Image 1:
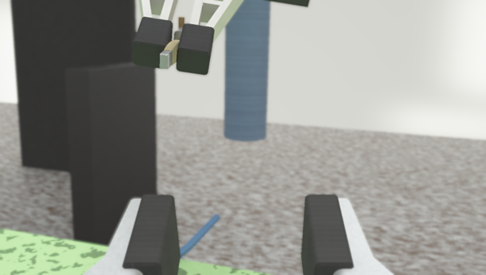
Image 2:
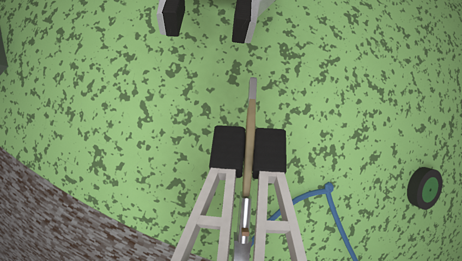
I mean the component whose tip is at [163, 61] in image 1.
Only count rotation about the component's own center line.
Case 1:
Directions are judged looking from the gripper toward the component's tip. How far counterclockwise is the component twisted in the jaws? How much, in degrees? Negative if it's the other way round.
-5.6
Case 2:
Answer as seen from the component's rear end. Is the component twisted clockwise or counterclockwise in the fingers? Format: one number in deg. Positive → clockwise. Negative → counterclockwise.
5.6
